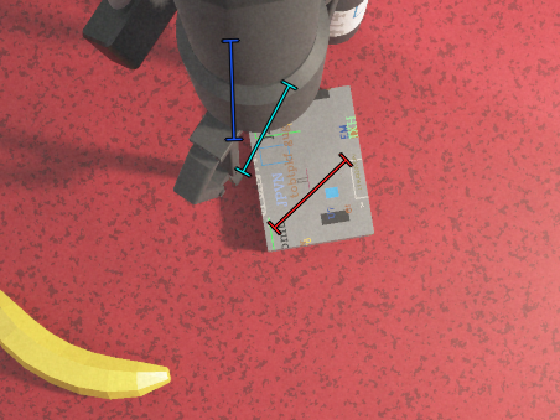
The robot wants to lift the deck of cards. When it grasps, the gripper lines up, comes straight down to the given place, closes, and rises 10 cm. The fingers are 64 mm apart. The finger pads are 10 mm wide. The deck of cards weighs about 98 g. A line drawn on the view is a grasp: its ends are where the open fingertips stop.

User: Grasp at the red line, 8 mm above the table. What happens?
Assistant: A finger hits the deck of cards on the way in.
